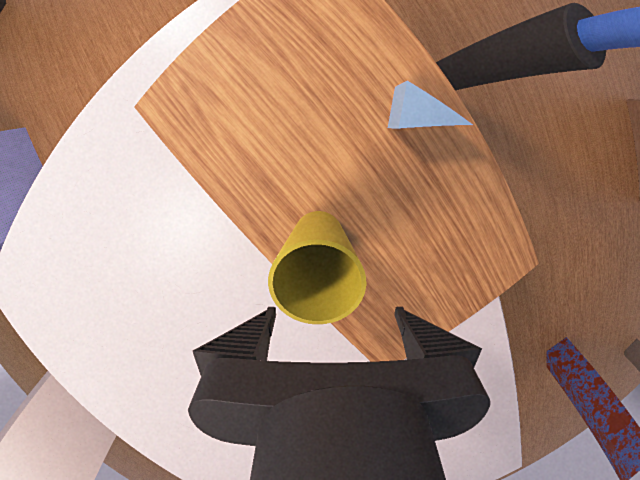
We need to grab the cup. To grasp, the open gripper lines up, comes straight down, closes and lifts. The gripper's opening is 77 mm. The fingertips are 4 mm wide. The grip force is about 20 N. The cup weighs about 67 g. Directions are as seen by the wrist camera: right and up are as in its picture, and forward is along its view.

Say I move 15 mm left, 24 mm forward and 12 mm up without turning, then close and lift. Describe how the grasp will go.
The fingers miss it, and close on air.

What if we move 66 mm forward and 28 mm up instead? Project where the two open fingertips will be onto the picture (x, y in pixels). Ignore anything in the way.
(287, 260) and (376, 260)

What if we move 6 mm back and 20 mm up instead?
(273, 281) and (397, 281)
